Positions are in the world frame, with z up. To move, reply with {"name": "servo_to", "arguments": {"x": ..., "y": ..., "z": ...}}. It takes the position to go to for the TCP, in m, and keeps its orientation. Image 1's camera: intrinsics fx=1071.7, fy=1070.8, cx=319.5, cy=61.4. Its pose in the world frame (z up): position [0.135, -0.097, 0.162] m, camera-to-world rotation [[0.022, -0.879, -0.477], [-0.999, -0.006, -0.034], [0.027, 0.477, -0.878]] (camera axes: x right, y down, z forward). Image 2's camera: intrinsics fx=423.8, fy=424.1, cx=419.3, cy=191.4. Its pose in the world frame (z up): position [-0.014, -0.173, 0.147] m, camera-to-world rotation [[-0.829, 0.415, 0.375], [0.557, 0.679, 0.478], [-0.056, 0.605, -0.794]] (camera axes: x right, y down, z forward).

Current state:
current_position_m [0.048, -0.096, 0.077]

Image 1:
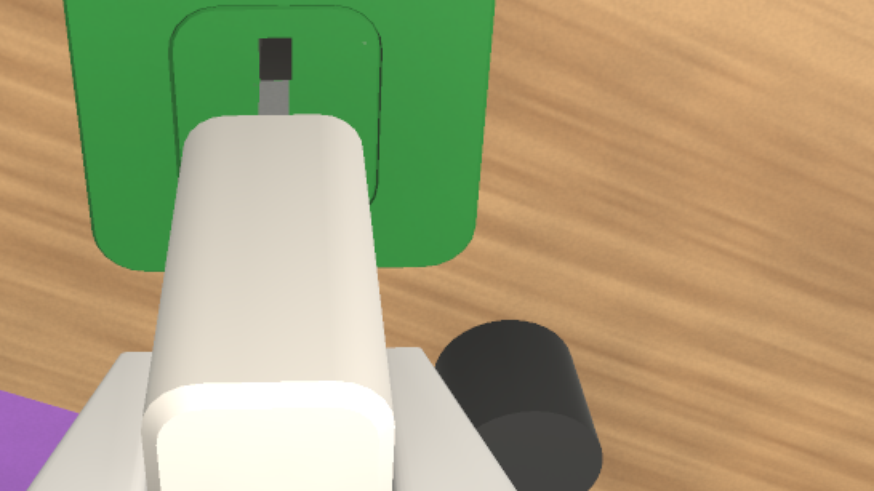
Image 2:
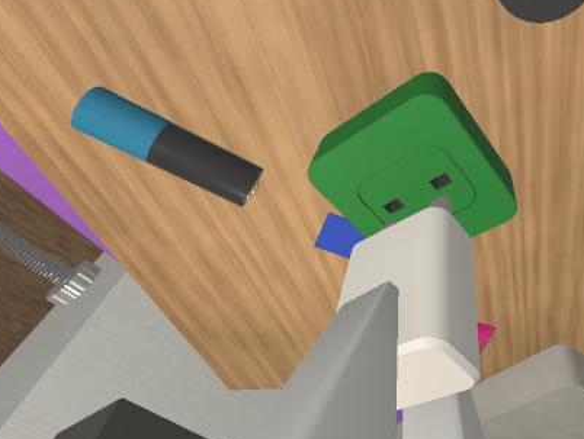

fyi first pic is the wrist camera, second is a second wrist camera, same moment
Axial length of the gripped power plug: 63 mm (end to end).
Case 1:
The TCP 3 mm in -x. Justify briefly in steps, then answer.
Now at [0.048, -0.096, 0.077]
Move by [-0.003, 0.000, 0.000]
x: 0.048 - 0.003 = 0.045
y: -0.096 + 0.000 = -0.096
z: 0.077 + 0.000 = 0.077
So: {"name": "servo_to", "arguments": {"x": 0.045, "y": -0.096, "z": 0.077}}
